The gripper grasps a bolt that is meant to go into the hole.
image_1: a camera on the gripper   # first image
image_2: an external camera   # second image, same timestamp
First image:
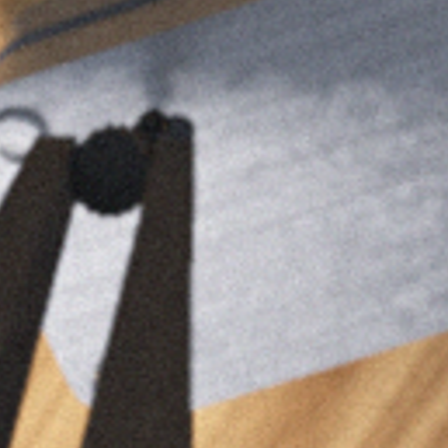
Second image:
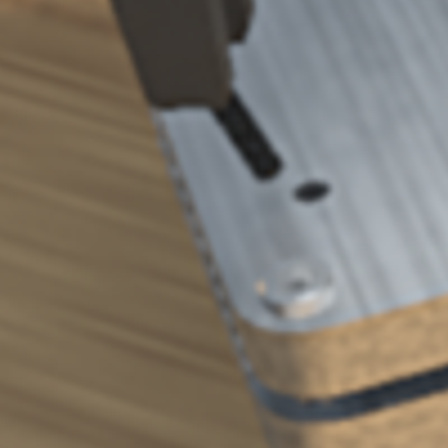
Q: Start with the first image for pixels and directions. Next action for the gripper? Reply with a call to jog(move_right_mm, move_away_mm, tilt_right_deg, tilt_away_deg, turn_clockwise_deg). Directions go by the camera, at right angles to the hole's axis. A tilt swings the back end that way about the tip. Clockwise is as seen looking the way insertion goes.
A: jog(2.2, 2.3, 9, 14, 0)
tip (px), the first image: (154, 123)
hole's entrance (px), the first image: (178, 130)
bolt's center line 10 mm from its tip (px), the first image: (129, 152)
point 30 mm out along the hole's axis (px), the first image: (136, 329)
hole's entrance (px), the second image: (311, 191)
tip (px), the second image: (270, 171)
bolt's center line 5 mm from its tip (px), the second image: (242, 130)
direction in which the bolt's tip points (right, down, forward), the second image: [0.32, 0.66, 0.67]
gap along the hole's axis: 4 mm
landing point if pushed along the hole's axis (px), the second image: (278, 205)
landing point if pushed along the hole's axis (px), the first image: (159, 103)
